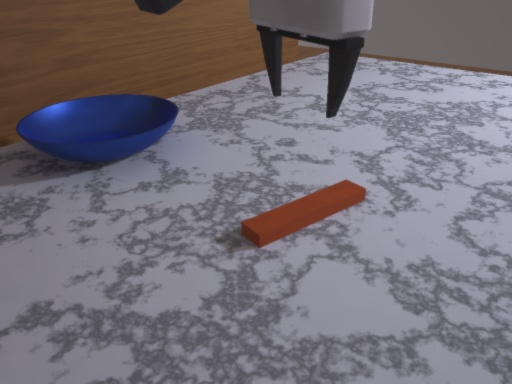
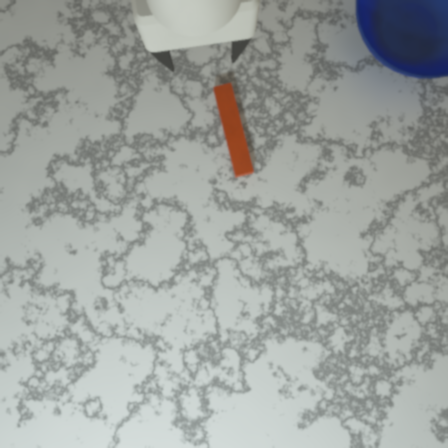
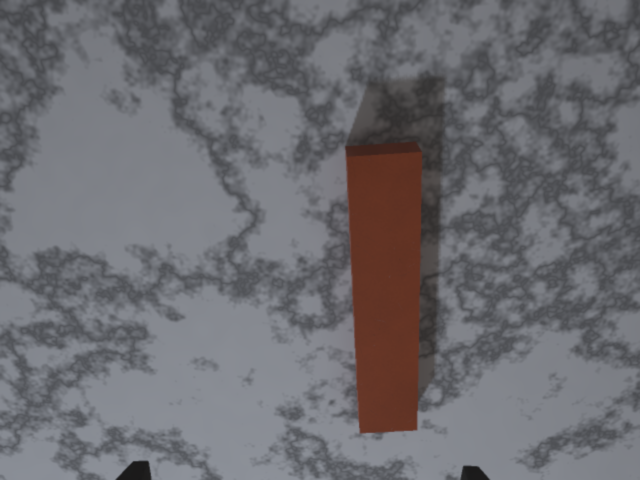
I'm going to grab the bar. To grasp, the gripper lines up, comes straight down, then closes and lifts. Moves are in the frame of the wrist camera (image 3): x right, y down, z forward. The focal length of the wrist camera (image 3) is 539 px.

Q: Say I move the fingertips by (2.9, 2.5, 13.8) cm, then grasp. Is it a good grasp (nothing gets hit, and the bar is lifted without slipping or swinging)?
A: Yes

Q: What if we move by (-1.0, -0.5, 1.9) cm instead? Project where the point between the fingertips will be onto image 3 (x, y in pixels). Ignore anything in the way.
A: (263, 414)

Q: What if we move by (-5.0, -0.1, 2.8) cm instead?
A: (106, 420)
